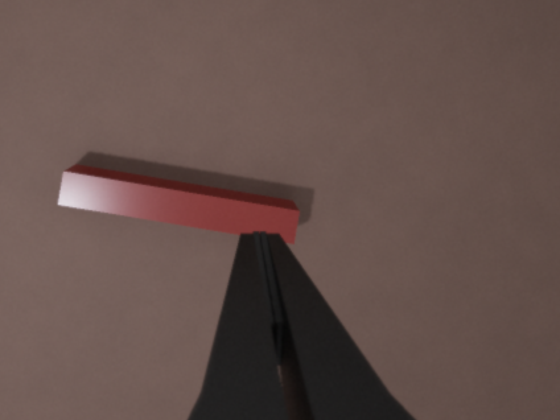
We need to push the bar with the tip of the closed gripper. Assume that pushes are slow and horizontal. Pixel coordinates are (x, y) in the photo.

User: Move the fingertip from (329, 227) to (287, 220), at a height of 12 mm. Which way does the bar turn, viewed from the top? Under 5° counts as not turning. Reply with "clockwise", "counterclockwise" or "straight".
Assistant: straight
